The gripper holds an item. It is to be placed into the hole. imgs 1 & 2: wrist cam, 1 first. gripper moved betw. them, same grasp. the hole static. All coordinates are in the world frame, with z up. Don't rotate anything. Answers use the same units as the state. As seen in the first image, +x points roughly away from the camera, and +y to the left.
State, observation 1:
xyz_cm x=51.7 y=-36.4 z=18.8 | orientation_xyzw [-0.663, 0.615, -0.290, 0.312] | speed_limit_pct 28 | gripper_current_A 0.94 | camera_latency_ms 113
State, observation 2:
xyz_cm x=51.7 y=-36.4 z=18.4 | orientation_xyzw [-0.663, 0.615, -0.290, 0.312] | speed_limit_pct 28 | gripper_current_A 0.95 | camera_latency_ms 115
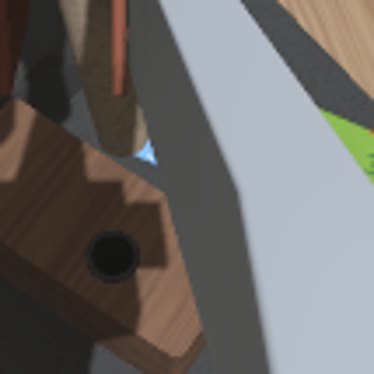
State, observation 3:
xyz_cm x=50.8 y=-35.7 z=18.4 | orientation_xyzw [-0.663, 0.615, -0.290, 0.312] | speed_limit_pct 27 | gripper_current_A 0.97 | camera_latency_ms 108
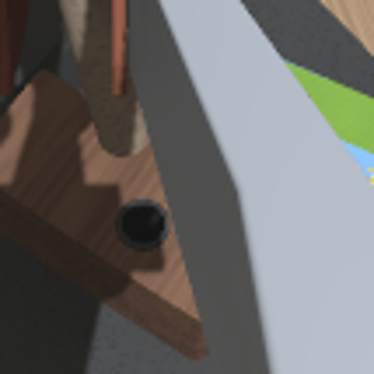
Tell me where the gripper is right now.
x=50.8 y=-35.7 z=18.4

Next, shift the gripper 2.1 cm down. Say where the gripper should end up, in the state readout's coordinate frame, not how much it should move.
x=50.8 y=-35.7 z=16.3
